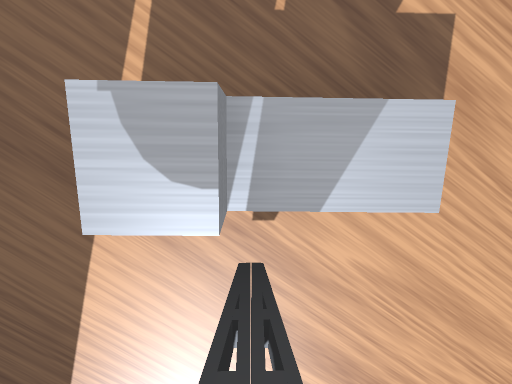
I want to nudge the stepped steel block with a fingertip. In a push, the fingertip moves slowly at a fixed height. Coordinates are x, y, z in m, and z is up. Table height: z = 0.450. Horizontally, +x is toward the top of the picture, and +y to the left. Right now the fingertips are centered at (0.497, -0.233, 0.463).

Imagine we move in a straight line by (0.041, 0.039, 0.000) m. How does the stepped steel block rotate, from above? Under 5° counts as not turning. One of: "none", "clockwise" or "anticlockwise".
clockwise

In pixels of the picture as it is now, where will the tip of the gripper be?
(124, 151)

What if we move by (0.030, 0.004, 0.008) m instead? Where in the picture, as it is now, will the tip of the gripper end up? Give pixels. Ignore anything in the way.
(235, 191)
